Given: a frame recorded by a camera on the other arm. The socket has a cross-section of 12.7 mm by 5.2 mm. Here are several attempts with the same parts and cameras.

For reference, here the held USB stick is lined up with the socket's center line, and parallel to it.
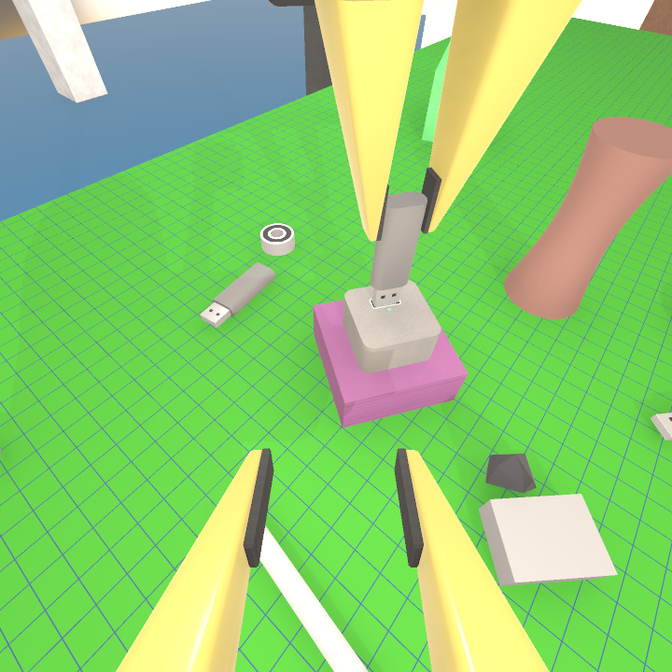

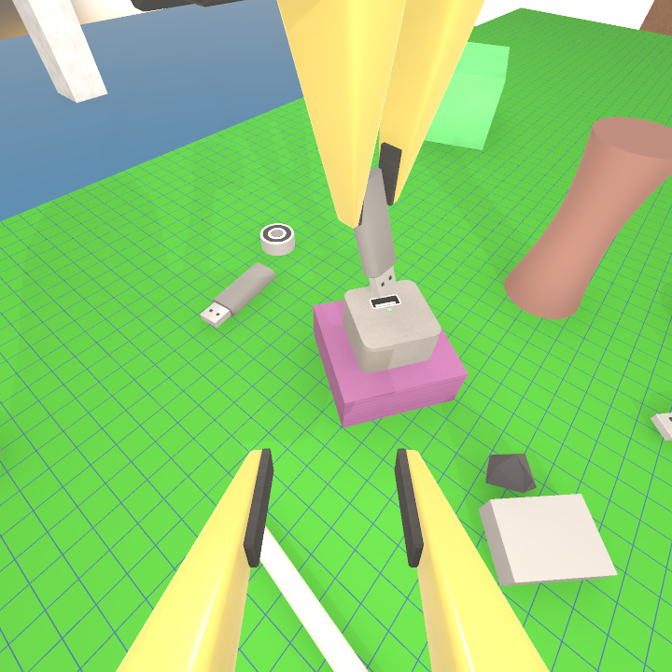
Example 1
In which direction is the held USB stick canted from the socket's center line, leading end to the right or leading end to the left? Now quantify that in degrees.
17.3° right

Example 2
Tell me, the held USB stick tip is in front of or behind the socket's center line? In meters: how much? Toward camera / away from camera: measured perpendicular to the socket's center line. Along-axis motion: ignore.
0.0029 m behind

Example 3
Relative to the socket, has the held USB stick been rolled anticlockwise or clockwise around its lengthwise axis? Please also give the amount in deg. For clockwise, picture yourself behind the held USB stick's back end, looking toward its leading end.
30.8° anticlockwise
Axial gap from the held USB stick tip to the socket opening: 0.0043 m

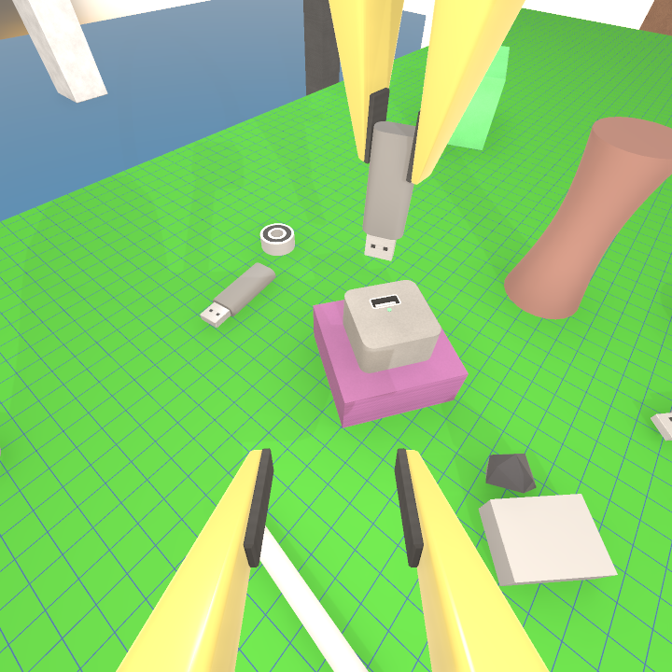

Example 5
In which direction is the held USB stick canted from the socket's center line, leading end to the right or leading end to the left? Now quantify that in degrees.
0.6° left

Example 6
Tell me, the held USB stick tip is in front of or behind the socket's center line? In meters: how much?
0.0076 m behind

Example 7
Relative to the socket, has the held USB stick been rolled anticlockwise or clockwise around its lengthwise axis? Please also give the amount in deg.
33.3° clockwise
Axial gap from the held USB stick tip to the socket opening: 0.0198 m
